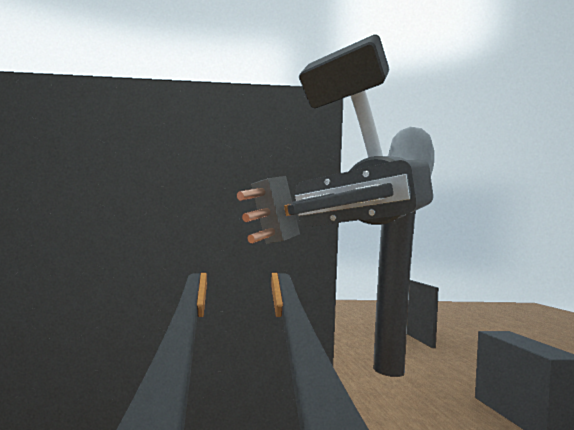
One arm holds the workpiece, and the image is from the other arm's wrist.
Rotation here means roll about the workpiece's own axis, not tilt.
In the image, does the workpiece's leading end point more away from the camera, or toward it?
toward
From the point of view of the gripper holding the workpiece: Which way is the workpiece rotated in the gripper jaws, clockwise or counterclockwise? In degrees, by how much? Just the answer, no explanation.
clockwise, 4 degrees
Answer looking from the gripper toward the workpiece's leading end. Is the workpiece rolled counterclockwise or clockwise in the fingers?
clockwise
